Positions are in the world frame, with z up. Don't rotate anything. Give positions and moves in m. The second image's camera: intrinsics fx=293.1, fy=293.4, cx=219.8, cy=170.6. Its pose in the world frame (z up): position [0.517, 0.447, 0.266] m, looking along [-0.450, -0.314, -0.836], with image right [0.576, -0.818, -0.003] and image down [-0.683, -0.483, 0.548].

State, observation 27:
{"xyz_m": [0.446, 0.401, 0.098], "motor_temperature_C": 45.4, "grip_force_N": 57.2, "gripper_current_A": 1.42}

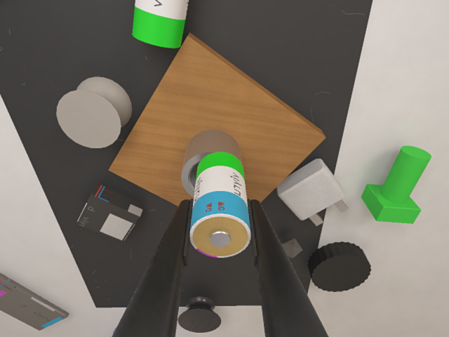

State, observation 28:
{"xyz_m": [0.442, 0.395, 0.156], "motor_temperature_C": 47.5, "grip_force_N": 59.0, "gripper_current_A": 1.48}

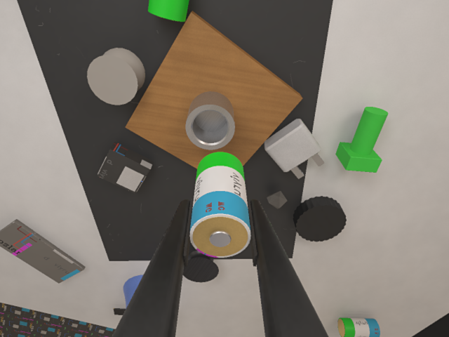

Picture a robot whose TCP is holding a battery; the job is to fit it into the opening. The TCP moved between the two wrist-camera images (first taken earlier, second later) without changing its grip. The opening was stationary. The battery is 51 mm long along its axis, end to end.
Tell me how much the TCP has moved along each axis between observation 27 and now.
[-0.004, -0.006, 0.058]
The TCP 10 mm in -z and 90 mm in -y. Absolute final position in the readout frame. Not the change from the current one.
[0.442, 0.305, 0.146]
